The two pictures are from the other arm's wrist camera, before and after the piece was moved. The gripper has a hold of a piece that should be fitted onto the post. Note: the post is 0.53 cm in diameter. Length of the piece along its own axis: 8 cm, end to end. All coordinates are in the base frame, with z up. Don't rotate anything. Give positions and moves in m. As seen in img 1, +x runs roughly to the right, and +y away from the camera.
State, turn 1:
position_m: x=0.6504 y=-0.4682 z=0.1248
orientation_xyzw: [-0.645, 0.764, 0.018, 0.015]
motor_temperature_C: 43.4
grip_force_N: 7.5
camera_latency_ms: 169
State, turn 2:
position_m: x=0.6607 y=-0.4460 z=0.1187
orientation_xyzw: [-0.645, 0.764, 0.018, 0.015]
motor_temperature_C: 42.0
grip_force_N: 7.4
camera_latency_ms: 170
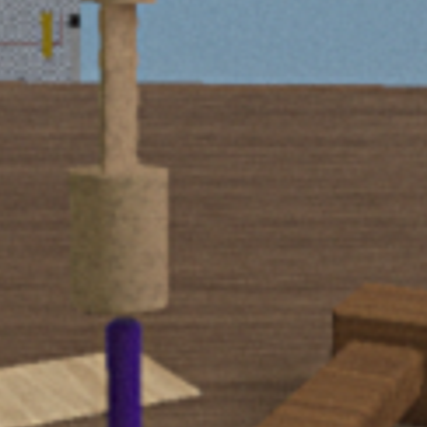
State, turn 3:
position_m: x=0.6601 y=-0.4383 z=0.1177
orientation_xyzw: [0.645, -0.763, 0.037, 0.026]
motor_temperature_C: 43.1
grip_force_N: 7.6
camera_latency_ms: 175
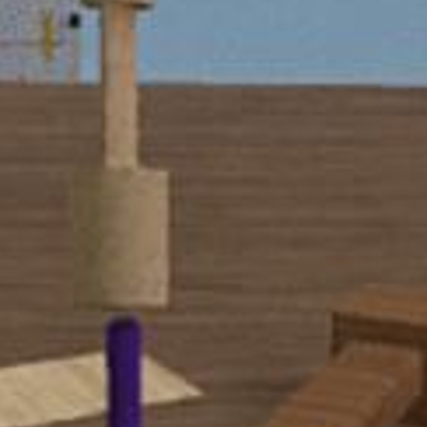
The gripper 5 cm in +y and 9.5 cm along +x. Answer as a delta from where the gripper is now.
x=0.0950 y=0.0500 z=0.0000
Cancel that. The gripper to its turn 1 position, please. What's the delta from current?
x=-0.0097 y=-0.0299 z=0.0071
